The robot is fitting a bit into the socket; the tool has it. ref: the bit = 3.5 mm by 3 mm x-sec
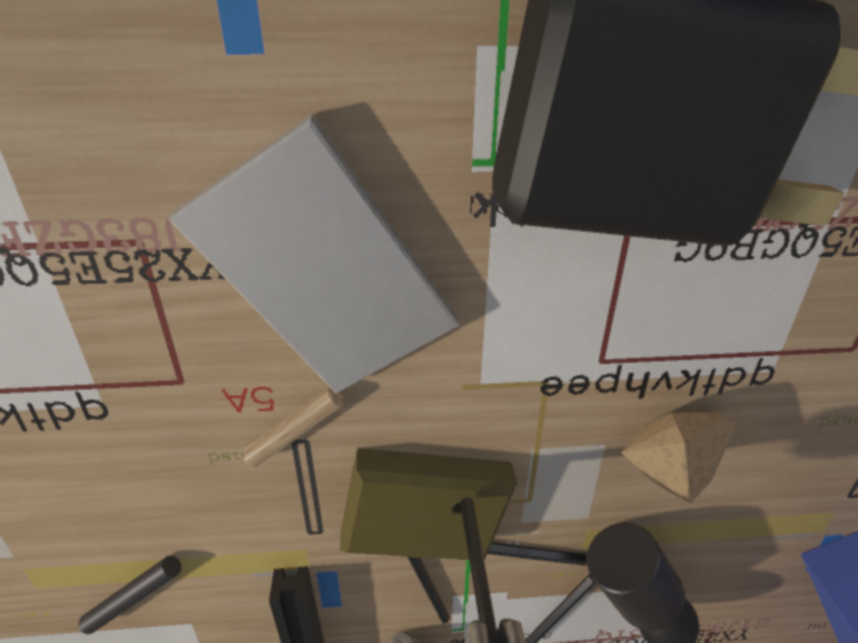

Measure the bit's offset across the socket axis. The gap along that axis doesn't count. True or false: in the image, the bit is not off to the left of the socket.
True
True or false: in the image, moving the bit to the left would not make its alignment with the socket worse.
True
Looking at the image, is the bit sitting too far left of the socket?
No
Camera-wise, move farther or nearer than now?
Farther
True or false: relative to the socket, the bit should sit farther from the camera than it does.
True
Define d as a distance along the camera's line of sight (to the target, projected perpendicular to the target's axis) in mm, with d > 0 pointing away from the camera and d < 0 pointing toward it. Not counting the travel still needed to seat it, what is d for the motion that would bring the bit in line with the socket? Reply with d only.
5
